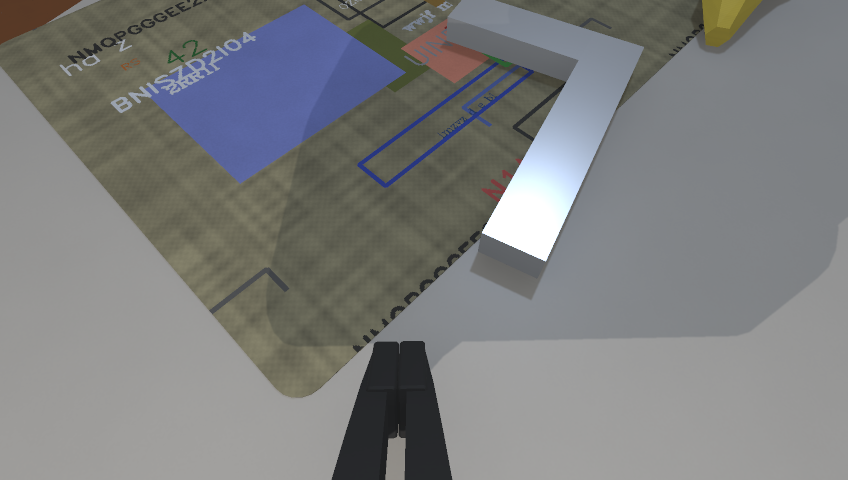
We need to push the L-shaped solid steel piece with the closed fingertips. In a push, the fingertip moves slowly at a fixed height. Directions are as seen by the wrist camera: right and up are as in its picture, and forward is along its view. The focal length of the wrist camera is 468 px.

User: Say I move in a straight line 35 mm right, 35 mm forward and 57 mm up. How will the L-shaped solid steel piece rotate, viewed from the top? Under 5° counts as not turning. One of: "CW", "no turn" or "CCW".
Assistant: no turn
